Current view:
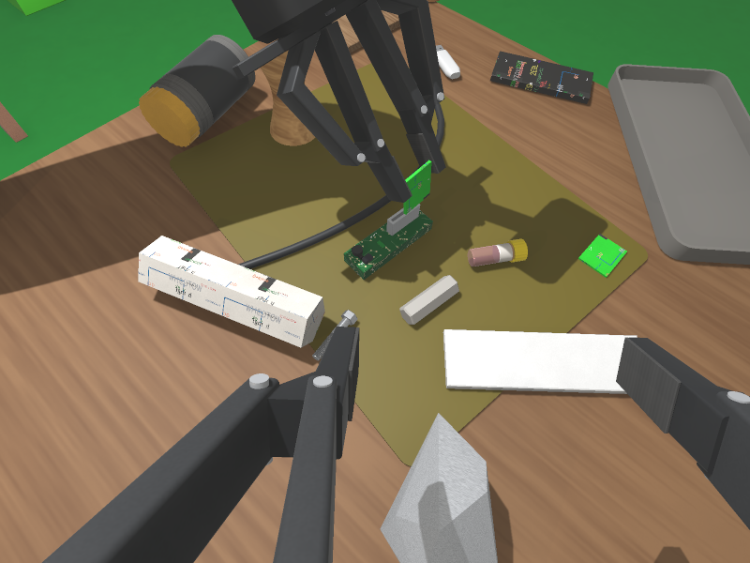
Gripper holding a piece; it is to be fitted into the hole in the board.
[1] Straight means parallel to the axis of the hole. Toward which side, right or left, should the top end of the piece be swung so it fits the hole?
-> right
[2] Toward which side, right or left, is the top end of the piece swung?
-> left
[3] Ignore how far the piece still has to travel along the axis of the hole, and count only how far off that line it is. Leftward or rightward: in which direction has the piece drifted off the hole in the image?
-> Rightward
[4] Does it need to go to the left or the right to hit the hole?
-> left
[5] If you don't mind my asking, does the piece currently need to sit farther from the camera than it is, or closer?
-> farther
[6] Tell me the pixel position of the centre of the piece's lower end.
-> (416, 203)
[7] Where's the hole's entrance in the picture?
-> (404, 212)
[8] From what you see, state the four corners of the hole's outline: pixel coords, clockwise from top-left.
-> (390, 219), (414, 202), (417, 204), (393, 221)
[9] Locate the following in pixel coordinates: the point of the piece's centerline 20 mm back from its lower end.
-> (417, 184)
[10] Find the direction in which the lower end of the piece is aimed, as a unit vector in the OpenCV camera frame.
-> [0.06, 0.49, 0.87]
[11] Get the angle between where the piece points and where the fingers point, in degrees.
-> 32.8
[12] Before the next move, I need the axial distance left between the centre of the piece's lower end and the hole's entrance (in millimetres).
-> 19.7
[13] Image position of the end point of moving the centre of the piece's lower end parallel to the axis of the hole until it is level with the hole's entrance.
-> (414, 221)
